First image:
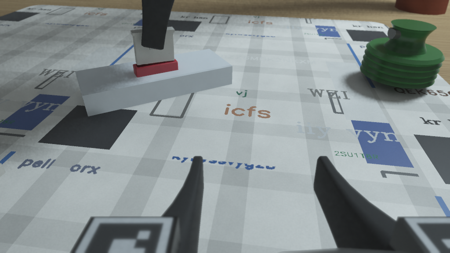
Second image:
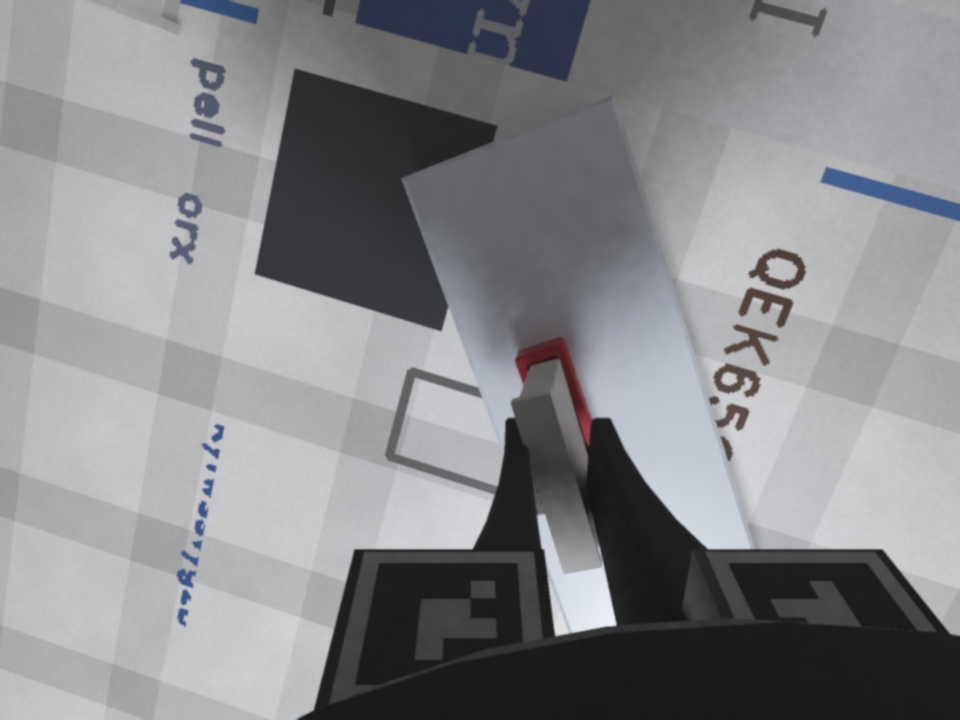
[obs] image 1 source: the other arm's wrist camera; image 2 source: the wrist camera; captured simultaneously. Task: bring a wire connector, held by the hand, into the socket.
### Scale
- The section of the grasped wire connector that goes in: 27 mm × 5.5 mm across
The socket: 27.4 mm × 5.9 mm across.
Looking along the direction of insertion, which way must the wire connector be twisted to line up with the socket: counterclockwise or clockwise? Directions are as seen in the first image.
counterclockwise
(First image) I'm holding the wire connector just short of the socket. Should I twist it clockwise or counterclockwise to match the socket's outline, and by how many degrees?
Counterclockwise, 2.9 degrees.
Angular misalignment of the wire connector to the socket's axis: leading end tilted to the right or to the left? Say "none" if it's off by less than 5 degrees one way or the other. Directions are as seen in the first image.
none
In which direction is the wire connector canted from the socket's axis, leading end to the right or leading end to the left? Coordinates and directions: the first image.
left
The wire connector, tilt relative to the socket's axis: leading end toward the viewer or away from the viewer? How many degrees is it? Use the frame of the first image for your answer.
away, 2.6 degrees
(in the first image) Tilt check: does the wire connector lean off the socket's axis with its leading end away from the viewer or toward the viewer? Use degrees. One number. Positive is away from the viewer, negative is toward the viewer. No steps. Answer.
2.6
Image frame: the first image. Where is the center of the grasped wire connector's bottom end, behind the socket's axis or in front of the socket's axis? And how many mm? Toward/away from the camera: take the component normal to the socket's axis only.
in front, 0.1 mm
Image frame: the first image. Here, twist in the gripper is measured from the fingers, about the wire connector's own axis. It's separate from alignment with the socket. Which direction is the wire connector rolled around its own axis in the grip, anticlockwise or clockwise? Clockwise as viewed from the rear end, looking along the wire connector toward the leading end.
anticlockwise
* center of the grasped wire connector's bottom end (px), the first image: [155, 61]
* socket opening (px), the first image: [155, 62]
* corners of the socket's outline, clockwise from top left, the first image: [135, 64], [172, 58], [174, 60], [137, 67]
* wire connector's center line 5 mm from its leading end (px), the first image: [154, 54]
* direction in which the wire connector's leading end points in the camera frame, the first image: [-0.06, 0.80, 0.59]
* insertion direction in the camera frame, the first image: [-0.02, 0.83, 0.56]
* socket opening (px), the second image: [565, 429]
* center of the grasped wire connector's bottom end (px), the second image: [565, 431]
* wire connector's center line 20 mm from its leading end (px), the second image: [558, 478]
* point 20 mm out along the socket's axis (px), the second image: [564, 471]
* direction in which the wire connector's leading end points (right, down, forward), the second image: [0.17, -0.25, 0.95]
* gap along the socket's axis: 1.1 mm
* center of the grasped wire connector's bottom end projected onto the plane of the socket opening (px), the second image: [565, 429]
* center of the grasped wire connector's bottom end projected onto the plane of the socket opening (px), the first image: [155, 62]
